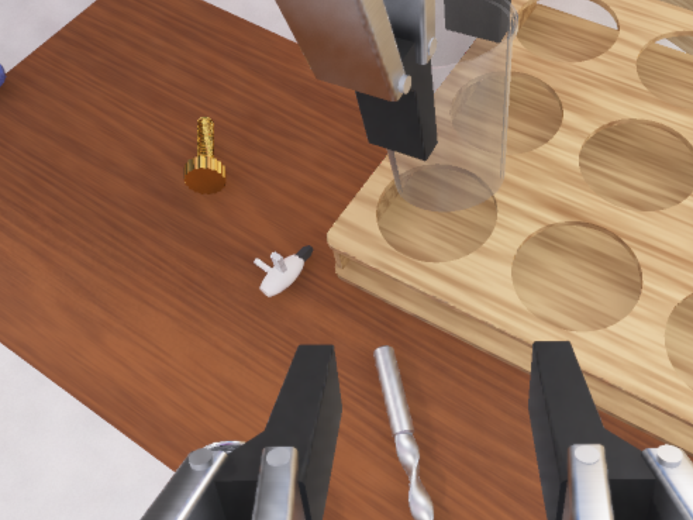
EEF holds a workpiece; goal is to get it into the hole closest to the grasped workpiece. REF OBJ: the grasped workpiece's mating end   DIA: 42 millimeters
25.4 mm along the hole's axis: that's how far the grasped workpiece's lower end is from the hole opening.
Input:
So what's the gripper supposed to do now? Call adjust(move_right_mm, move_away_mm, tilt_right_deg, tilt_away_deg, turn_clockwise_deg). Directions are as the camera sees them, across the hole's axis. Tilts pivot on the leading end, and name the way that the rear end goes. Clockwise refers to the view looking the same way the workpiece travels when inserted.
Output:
adjust(-5.3, 2.3, 4, -12, 0)

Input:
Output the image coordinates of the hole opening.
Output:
(436, 211)

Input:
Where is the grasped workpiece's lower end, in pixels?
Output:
(449, 175)

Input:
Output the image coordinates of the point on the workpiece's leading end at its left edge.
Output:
(395, 179)

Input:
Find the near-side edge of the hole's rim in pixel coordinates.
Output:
(436, 262)

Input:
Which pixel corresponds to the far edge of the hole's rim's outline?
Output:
(436, 163)

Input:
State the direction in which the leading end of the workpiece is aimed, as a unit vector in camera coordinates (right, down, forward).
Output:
[0.12, 0.62, 0.77]

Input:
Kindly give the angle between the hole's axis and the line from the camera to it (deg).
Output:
37

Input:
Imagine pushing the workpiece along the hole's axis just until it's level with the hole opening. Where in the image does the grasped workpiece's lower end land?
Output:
(449, 215)

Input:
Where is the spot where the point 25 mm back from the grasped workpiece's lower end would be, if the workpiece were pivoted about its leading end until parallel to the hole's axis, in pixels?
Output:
(449, 128)
